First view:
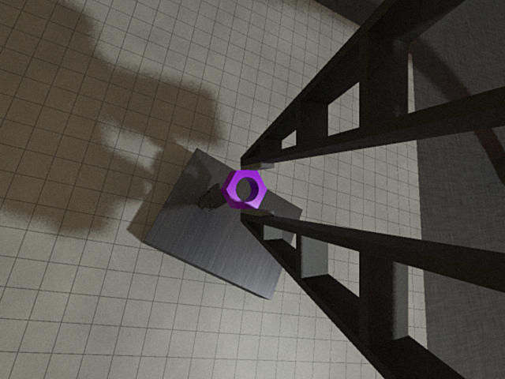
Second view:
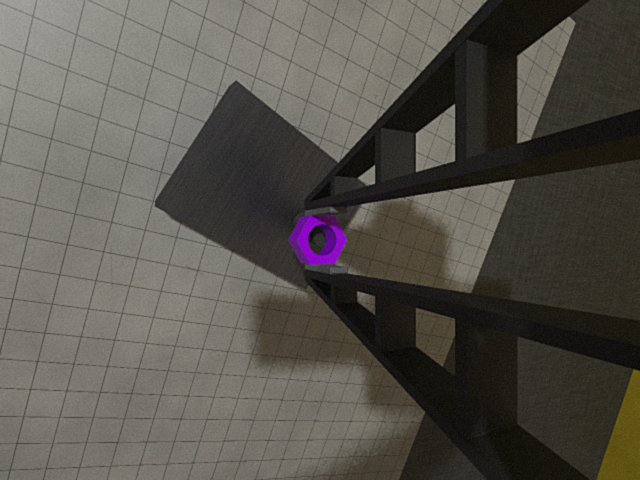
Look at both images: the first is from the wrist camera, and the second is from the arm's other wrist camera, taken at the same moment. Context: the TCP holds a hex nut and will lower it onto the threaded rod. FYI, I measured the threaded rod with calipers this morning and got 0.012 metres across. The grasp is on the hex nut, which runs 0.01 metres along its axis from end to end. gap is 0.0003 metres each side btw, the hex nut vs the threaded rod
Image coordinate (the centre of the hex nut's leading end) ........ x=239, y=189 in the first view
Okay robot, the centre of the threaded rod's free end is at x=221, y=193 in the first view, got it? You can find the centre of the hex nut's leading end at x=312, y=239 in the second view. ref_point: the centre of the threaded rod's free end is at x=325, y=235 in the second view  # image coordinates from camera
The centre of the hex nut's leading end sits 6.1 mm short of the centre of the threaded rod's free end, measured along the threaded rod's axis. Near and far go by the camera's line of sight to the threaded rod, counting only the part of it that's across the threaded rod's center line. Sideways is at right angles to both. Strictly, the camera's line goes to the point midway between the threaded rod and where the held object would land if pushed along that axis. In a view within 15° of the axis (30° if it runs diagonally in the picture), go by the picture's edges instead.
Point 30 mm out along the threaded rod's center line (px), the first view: x=241, y=178
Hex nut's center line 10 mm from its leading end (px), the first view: x=247, y=189
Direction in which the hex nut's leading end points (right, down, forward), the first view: [-0.41, 0.00, 0.91]
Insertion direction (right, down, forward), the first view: [-0.40, 0.23, 0.89]
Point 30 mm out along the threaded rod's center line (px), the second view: x=357, y=253
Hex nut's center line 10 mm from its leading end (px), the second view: x=322, y=239
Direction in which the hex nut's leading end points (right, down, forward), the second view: [-0.41, 0.00, 0.91]
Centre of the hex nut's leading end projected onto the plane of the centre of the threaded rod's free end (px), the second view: x=307, y=236
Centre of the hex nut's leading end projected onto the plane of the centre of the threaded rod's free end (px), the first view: x=235, y=192
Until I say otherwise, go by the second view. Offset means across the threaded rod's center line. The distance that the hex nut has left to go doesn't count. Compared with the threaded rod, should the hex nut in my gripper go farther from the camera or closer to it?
It should go farther from the camera.
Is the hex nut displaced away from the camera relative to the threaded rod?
No
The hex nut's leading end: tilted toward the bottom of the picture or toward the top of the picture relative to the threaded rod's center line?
Down
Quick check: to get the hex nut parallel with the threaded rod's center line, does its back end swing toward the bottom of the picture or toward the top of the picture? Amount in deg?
Down, 12°
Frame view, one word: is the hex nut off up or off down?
down
